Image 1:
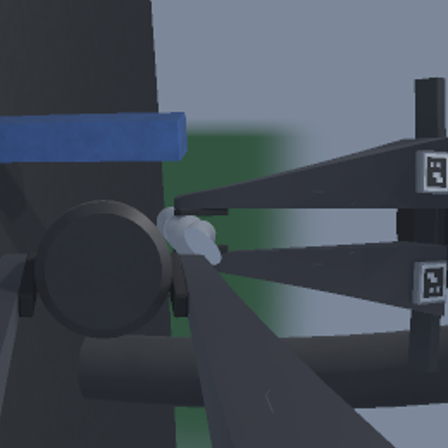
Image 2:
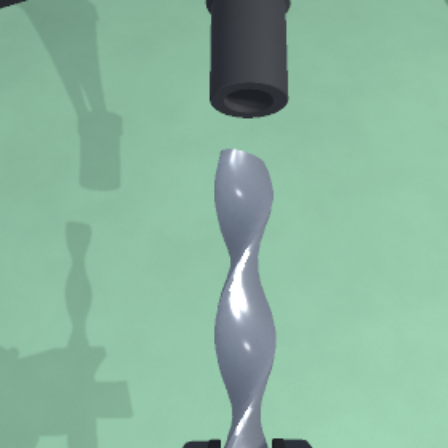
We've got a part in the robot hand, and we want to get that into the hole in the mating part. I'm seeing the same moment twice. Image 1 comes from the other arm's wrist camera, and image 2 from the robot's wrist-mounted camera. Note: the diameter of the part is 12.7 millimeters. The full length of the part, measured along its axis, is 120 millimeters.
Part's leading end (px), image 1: (202, 246)
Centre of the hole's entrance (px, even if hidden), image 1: (103, 249)
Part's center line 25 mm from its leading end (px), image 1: (193, 239)
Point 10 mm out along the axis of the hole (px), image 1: (103, 245)
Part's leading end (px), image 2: (243, 158)
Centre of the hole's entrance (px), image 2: (249, 101)
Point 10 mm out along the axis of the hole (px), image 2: (249, 134)
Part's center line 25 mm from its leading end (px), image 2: (244, 266)
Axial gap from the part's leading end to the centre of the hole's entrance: 29.0 mm
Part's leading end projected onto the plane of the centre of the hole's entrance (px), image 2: (242, 48)
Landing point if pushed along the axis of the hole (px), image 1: (218, 256)

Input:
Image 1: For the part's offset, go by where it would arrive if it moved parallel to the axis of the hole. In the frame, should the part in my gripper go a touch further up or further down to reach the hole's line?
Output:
up

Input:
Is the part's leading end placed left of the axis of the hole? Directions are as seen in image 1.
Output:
No

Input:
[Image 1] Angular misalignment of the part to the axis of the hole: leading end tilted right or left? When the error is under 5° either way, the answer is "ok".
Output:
ok

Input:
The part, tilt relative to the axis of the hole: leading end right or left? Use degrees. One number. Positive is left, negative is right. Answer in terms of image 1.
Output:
+1

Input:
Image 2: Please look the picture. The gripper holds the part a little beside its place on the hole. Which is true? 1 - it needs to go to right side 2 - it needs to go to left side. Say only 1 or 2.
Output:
1

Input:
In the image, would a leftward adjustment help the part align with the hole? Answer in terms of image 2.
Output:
No
